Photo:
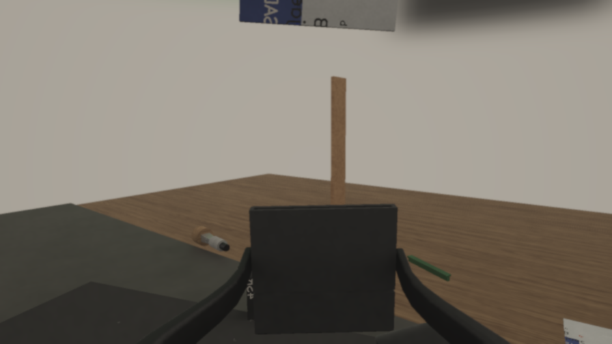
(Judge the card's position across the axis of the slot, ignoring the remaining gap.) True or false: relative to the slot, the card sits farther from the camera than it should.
False
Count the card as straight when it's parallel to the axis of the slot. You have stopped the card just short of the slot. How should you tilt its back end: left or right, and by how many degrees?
Left, 4°
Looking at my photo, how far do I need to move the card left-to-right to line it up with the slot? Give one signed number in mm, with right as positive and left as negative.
+2 mm
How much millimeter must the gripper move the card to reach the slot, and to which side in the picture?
2 mm to the right
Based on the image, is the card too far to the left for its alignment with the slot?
Yes
